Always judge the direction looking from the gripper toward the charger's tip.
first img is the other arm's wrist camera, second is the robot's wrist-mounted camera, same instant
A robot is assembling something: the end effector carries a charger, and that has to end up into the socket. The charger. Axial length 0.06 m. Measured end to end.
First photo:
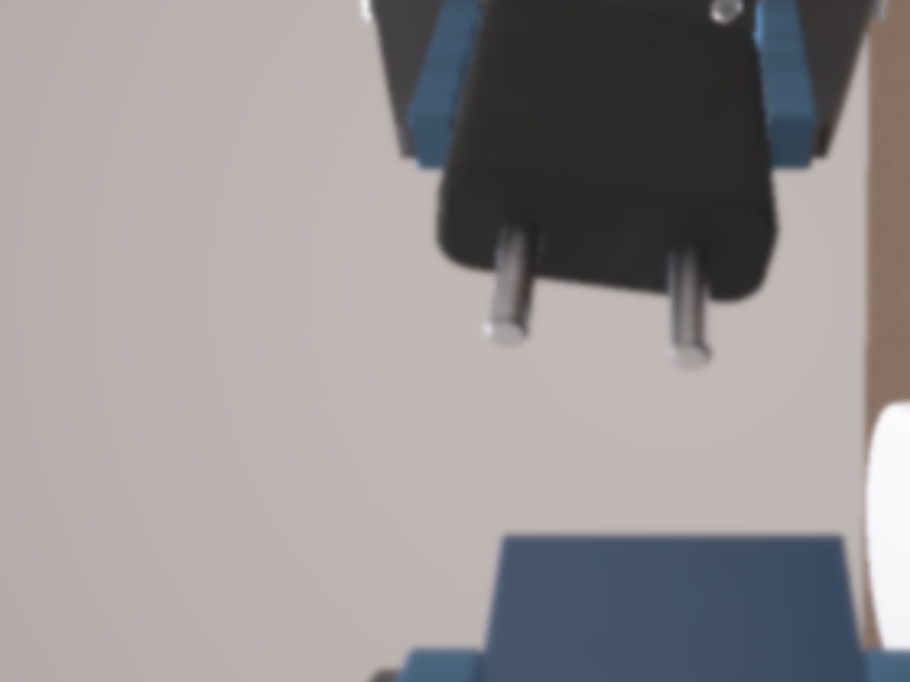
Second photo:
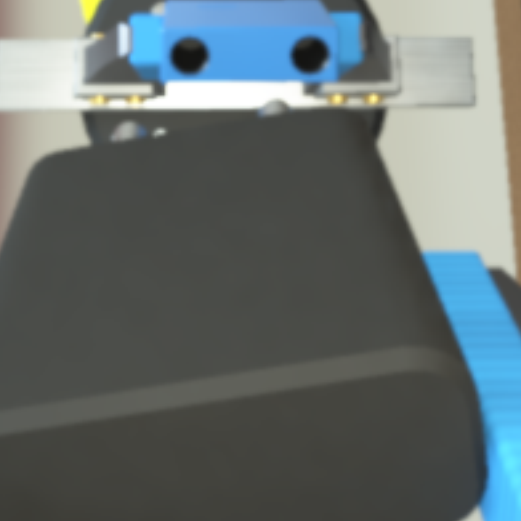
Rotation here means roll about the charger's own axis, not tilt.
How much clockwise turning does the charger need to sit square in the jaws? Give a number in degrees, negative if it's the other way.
10

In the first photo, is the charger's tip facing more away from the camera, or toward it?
toward
